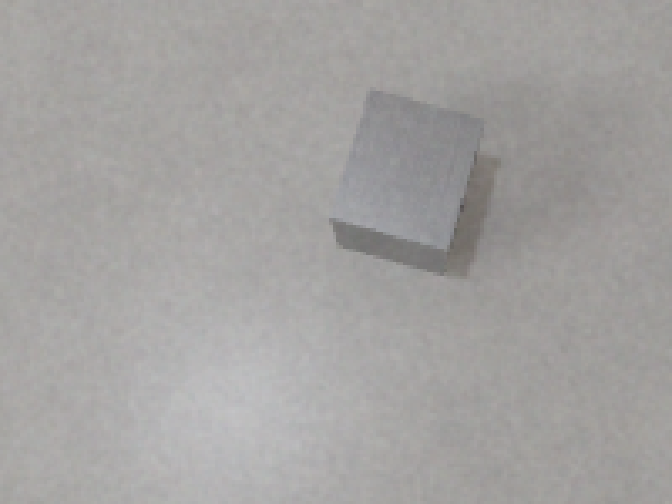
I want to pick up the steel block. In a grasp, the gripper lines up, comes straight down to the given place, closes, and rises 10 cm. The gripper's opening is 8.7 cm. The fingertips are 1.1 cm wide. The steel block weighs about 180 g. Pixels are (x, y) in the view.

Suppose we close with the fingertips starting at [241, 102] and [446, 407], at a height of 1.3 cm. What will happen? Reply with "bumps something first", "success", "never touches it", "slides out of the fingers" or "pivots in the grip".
slides out of the fingers
